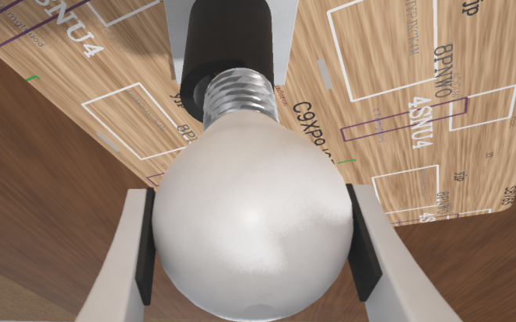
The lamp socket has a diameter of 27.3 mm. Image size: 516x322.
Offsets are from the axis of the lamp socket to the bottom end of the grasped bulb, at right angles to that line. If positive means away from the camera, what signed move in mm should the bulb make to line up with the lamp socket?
+11.4 mm

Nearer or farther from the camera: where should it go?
farther

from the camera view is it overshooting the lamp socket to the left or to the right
to the right

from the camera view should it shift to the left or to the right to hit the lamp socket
to the left

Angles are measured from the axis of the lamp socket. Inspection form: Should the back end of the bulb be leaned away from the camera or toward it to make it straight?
The back end should be leaned 11° away from the camera.

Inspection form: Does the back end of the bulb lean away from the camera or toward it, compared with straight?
The back end leans 11° toward the camera.

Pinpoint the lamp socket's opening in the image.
[226, 97]

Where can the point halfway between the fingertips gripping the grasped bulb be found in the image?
[248, 200]

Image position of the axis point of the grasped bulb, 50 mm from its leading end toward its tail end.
[248, 200]

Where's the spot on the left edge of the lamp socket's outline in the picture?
[193, 96]

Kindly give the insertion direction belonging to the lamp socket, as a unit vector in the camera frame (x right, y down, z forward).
[0.05, -0.86, 0.50]

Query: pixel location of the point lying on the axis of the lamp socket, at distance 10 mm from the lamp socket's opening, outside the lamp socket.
[225, 116]

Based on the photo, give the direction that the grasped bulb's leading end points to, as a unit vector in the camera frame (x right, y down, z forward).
[-0.01, -0.75, 0.66]

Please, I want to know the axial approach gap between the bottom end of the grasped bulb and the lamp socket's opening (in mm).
11.2 mm

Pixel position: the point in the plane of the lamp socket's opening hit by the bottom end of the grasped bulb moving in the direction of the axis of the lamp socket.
[238, 76]

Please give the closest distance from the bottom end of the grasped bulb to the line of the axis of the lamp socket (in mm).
12.3 mm
